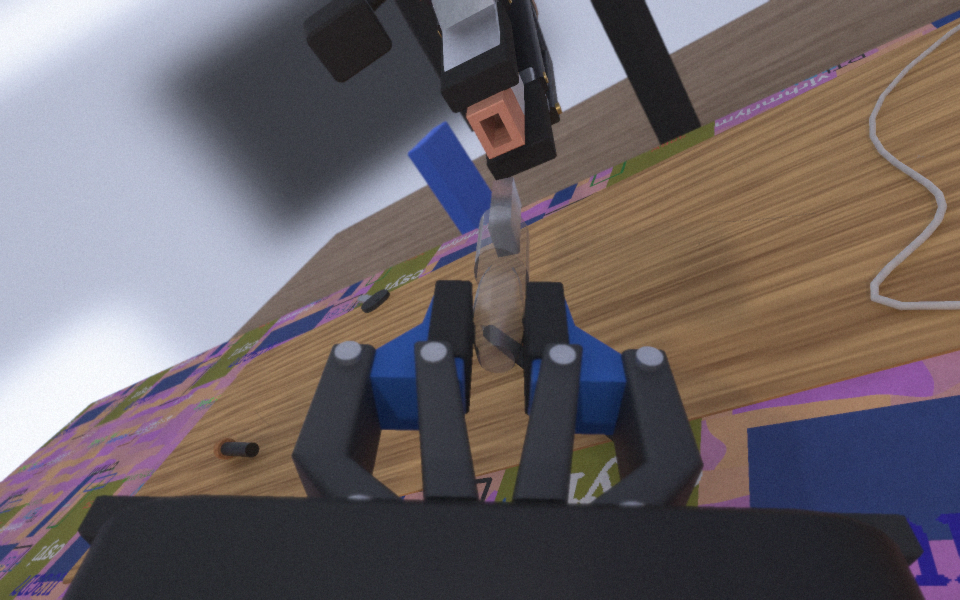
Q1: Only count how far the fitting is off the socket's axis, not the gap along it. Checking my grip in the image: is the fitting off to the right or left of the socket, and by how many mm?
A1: Right, 4.2 mm

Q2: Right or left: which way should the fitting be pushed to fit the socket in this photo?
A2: It should be pushed to the left.

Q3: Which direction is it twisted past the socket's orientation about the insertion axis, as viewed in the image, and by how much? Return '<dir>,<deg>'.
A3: clockwise,10

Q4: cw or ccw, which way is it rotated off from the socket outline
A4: cw

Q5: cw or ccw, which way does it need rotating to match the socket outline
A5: ccw

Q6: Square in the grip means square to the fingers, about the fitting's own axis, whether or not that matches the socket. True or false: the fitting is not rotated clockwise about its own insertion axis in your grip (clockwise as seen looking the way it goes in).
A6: True

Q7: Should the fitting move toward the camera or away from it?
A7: toward
